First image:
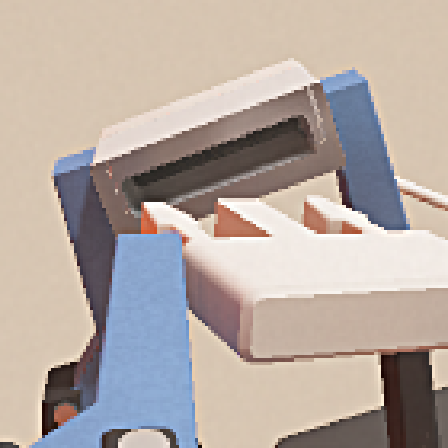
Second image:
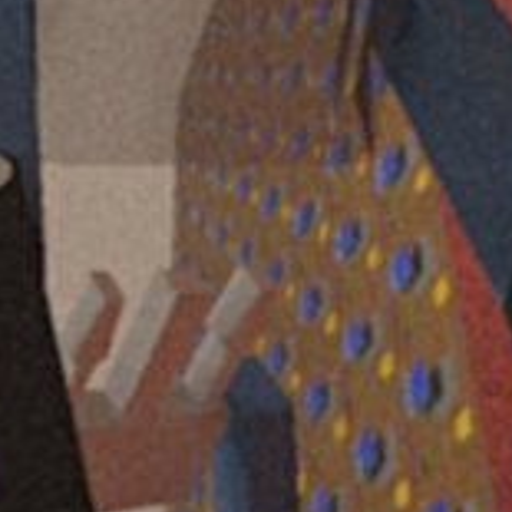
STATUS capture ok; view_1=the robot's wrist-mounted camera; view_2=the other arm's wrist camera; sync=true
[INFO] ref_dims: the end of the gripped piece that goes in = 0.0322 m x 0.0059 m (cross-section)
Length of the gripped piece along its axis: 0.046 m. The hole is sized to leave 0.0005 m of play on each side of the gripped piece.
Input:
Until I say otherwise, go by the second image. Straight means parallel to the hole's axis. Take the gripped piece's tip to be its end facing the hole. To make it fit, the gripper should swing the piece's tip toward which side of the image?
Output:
Left

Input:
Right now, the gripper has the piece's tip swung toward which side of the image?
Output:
Right

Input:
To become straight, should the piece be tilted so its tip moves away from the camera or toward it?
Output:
It should be tilted so its tip moves toward the camera.

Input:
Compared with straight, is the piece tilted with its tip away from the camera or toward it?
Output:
It's tilted with its tip away from the camera.

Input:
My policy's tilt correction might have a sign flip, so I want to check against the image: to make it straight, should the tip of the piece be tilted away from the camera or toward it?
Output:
The tip should be tilted toward the camera.

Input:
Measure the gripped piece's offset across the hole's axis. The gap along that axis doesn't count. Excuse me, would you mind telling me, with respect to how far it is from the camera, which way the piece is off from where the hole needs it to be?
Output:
Too near the camera

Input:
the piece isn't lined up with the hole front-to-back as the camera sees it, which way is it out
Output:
forward, toward the camera
